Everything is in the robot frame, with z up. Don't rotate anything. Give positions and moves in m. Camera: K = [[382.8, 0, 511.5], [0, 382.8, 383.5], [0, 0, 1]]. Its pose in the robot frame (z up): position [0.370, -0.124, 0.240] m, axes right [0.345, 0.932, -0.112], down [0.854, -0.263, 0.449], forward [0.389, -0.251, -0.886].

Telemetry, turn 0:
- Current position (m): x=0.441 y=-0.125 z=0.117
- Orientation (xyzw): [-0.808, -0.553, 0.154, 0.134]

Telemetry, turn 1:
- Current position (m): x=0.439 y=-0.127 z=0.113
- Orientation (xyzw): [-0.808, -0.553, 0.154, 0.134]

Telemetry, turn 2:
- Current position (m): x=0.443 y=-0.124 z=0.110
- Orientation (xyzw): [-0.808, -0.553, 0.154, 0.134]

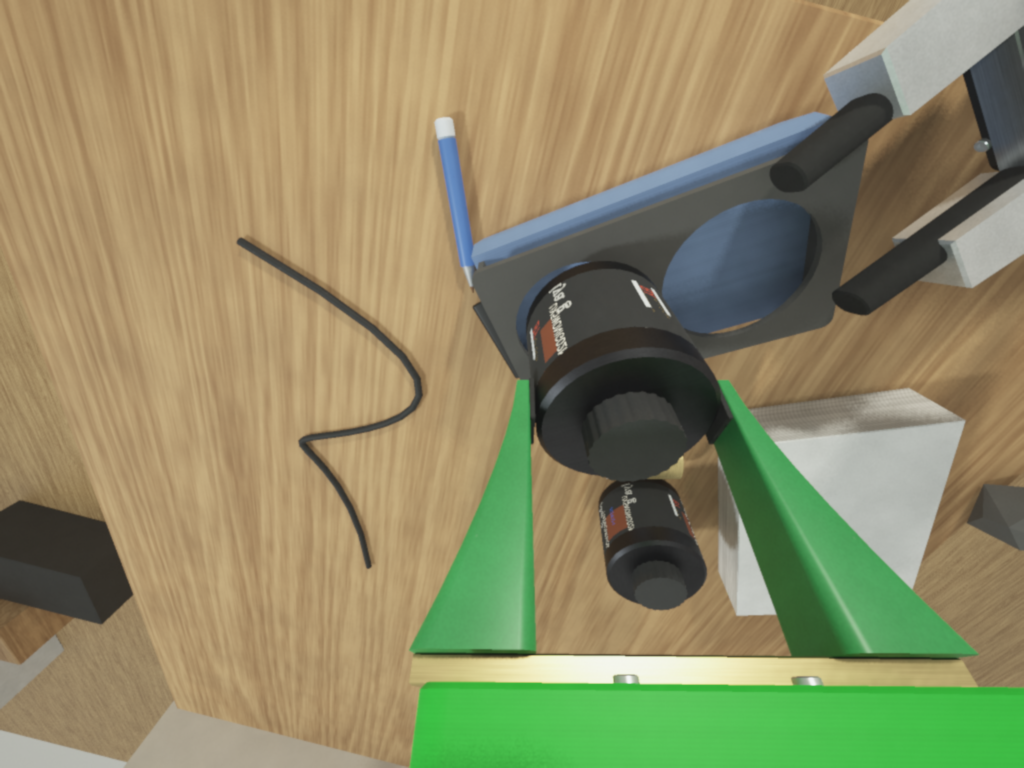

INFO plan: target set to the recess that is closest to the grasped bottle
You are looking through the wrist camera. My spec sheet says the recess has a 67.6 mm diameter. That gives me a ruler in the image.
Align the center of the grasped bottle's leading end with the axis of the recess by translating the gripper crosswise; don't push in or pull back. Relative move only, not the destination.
x=0.006 y=-0.005 z=-0.002
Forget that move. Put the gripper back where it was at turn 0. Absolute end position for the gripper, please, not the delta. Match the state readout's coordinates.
x=0.441 y=-0.125 z=0.117
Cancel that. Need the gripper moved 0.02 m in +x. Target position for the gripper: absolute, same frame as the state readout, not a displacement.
x=0.463 y=-0.124 z=0.110
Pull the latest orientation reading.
[-0.808, -0.553, 0.154, 0.134]
